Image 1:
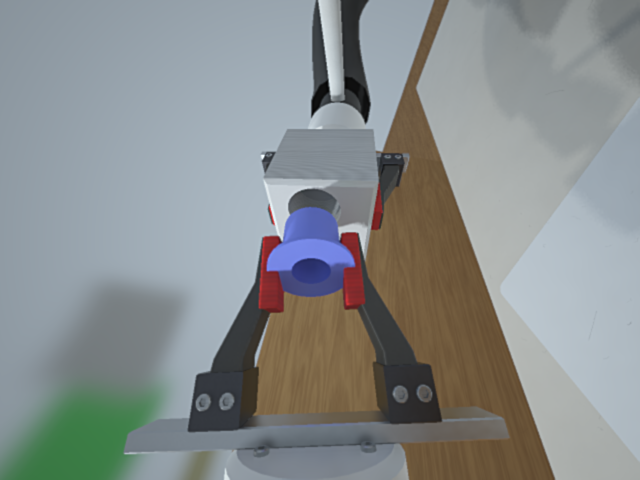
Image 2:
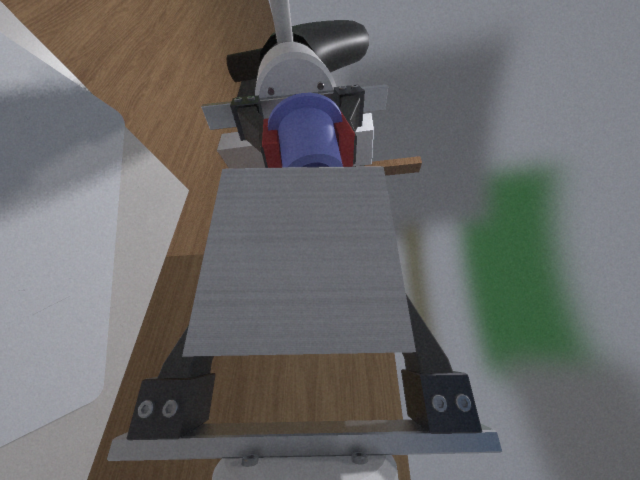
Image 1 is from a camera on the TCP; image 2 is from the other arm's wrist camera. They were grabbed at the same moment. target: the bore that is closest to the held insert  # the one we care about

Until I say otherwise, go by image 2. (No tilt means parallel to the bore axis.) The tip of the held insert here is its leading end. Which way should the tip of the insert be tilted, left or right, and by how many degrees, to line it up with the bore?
Left, 8.2 degrees
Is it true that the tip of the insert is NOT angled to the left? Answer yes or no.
yes
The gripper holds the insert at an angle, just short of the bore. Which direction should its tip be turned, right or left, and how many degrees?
Left, 8.2 degrees
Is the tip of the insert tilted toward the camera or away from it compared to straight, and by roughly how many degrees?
Away from the camera, 5.8°
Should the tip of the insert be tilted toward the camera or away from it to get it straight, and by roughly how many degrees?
Toward the camera, 5.8°
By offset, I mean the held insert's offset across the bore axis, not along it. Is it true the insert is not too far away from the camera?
No
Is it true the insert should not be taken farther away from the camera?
Yes
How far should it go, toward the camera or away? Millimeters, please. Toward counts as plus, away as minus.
+2.1 mm
